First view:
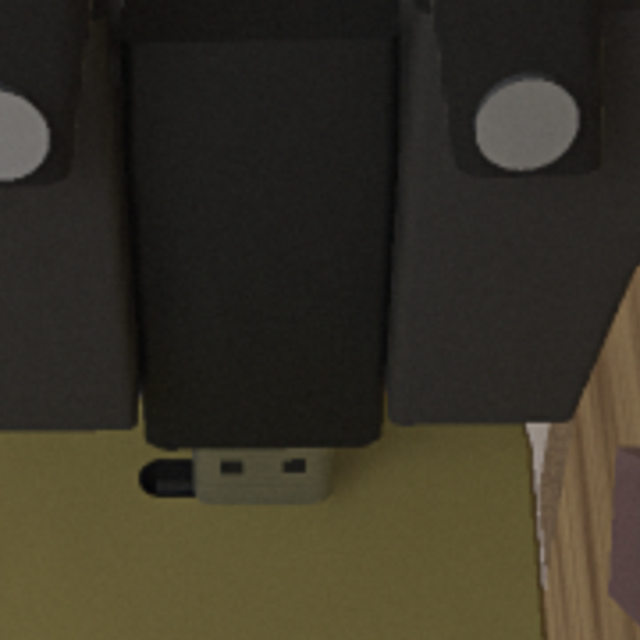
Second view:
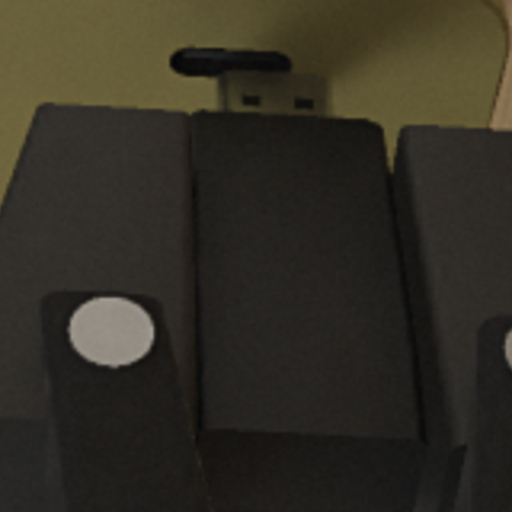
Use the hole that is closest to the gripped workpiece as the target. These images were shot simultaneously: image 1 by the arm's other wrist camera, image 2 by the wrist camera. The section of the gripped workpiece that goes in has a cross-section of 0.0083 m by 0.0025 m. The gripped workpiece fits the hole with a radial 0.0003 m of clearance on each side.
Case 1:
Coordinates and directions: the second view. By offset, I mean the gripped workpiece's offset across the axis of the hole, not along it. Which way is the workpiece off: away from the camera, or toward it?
away
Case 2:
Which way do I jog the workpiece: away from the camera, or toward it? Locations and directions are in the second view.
toward
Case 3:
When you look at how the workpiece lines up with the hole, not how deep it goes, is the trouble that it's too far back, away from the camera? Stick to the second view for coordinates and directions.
Yes
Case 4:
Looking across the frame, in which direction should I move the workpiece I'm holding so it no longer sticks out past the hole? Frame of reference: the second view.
To the left.
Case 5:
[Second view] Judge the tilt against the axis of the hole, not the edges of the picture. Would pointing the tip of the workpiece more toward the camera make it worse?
No
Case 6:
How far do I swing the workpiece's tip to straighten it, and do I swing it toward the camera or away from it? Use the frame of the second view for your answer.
5.3°, toward the camera
